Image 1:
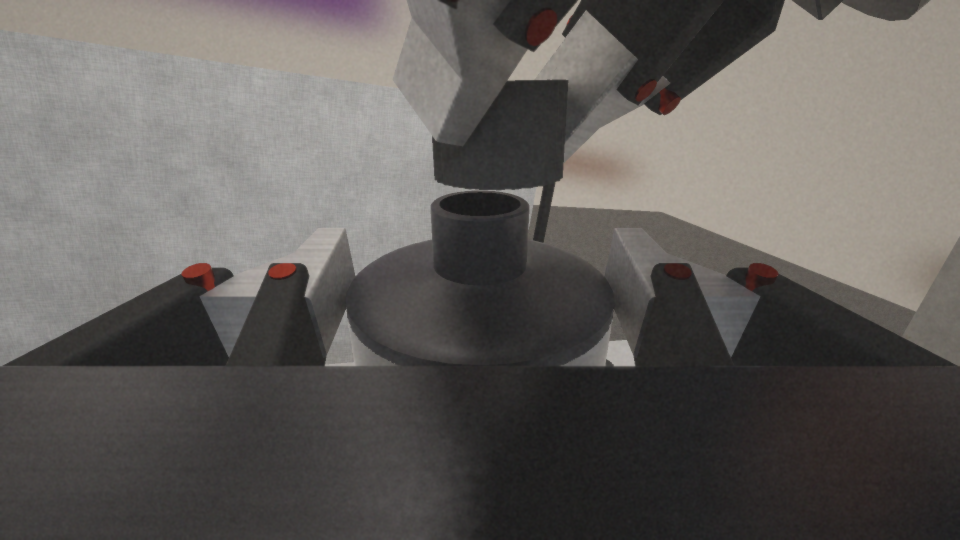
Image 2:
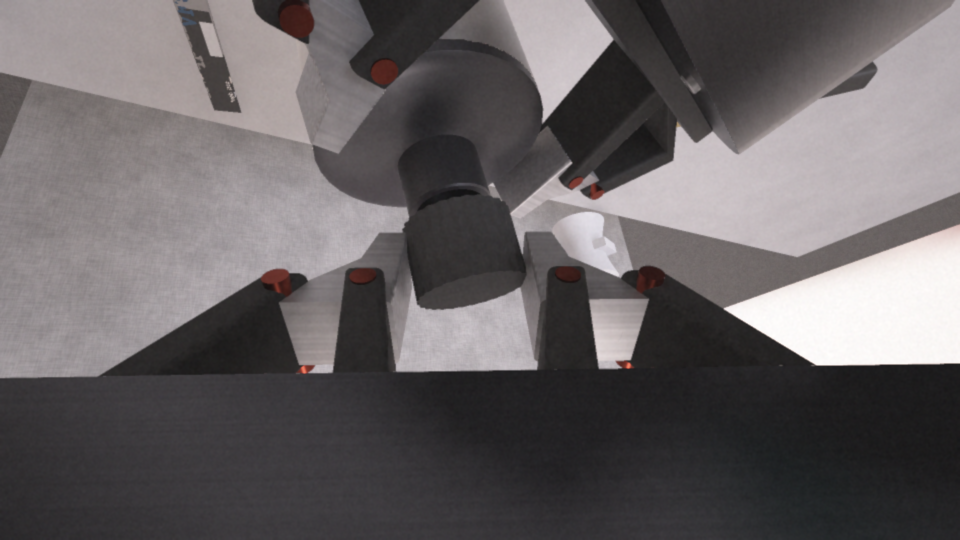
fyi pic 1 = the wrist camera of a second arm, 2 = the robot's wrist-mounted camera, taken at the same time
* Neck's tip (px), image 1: [479, 203]
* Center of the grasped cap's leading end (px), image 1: [498, 176]
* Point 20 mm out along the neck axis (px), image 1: [479, 101]
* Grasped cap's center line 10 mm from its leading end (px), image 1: [498, 122]
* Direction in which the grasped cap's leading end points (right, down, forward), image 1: [0.02, 0.92, 0.39]
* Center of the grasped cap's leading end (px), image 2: [456, 222]
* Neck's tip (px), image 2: [450, 208]
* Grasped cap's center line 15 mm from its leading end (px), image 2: [471, 282]
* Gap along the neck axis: 7 mm
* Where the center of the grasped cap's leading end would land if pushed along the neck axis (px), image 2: [449, 198]
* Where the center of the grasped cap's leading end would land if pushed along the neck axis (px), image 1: [497, 207]
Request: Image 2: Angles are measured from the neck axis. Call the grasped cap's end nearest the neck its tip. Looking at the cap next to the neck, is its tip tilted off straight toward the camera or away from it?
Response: Its tip is tilted off toward the camera.
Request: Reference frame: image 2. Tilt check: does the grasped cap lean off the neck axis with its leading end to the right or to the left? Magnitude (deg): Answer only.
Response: Right, 1 degree
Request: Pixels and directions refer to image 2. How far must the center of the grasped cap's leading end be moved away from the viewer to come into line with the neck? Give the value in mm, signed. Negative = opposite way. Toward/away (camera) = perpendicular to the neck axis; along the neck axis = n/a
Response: 5
